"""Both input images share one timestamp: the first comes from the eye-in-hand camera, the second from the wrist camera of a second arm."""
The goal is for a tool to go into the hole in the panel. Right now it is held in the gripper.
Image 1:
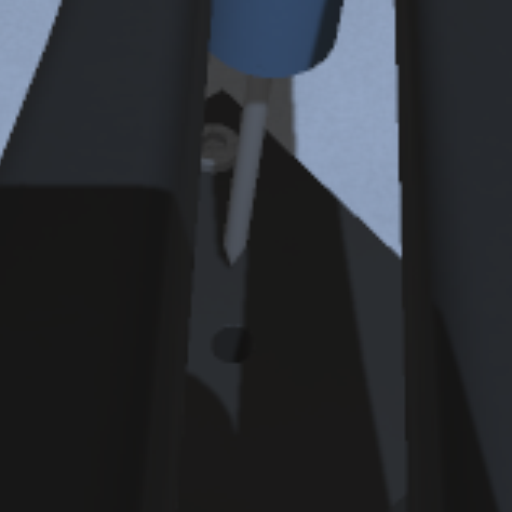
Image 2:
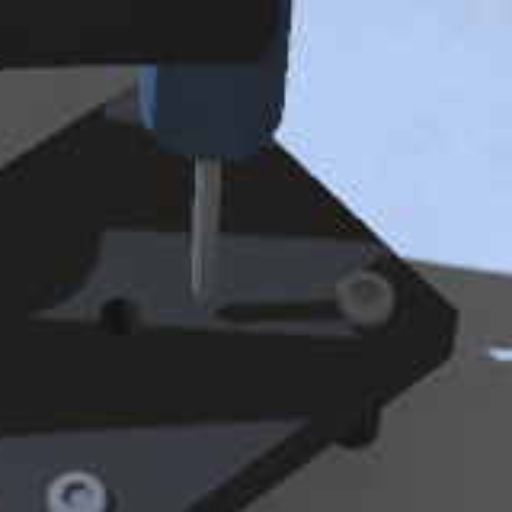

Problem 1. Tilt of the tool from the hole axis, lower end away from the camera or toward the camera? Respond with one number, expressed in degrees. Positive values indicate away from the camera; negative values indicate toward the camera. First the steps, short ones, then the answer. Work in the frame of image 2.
If it were straight, the tool would be seen about 34° from end-on
It's seen about 30° from end-on
Its top leans 34 - 30 = 4° toward the camera, so its lower end points away from the camera
So: 4
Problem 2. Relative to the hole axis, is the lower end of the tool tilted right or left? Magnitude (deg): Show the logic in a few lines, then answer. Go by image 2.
Lower end at (202, 303)
30 mm back along its center line: (211, 99)
If it were straight, that would be at (207, 77)
The difference has a component of 3.3 px right
At about 13.48 px/mm, that's 3.3 / 13.48 = 0.2 mm
Its top leans asin(0.2 / 30) = 0° that way
So: 0°
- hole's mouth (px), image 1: (233, 343)
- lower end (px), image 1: (231, 263)
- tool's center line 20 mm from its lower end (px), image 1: (255, 109)
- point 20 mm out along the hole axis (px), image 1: (240, 193)
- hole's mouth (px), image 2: (121, 315)
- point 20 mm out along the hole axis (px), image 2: (118, 173)
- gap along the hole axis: 1.8 mm
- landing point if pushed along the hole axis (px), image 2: (202, 315)
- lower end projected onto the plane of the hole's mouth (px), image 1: (231, 275)
